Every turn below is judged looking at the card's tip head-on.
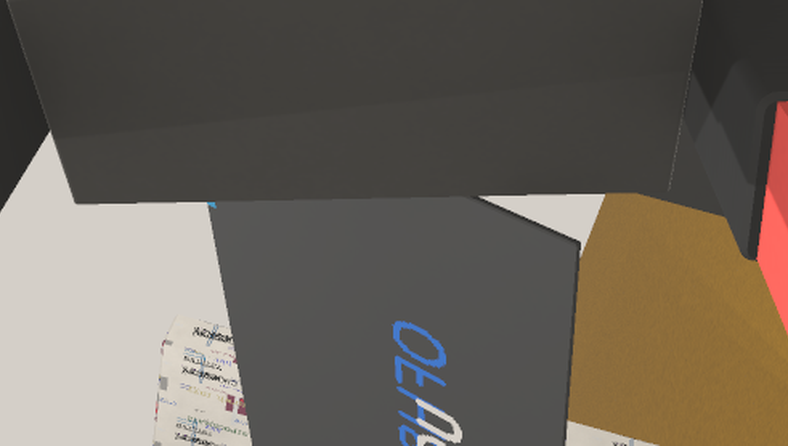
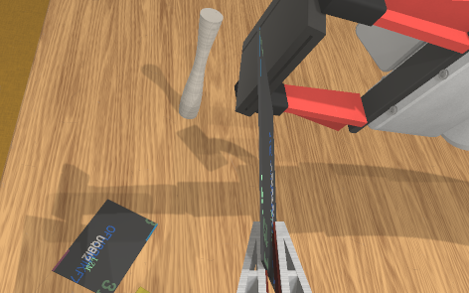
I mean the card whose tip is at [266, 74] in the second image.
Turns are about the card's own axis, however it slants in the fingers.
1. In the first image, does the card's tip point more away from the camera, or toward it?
toward
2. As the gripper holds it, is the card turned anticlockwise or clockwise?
clockwise
